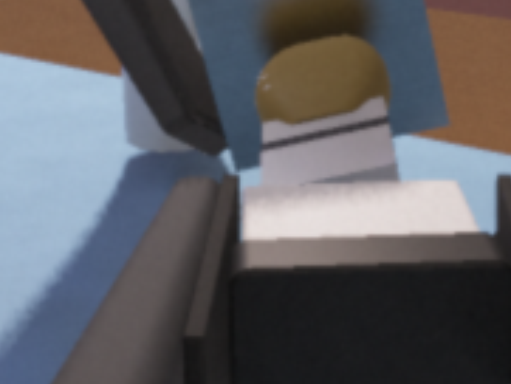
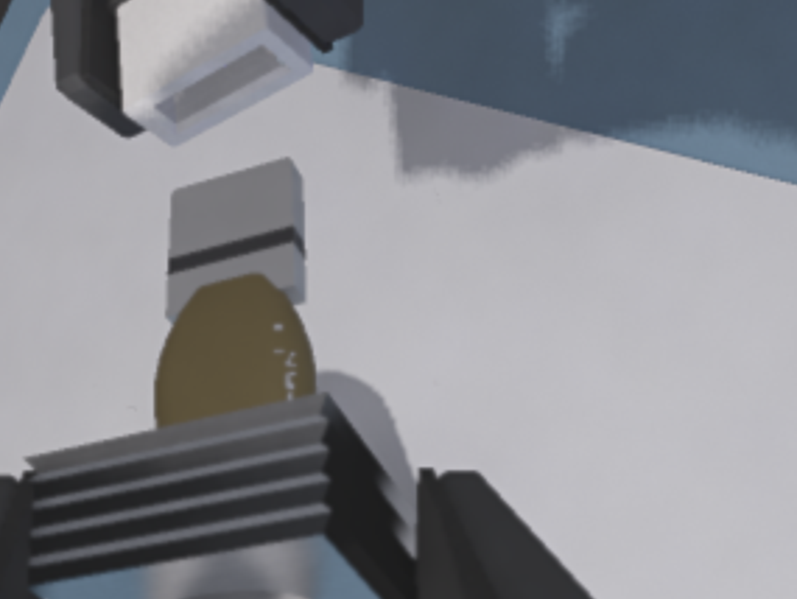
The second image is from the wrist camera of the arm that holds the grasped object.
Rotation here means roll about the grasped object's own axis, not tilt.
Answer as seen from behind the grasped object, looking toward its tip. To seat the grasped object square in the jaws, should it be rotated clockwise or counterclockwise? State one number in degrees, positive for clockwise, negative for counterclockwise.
25

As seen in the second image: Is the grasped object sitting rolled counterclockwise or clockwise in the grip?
Counterclockwise

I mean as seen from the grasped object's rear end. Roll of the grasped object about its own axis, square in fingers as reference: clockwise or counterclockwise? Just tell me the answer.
Counterclockwise

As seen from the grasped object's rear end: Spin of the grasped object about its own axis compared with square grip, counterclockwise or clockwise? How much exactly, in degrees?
Counterclockwise, 25°
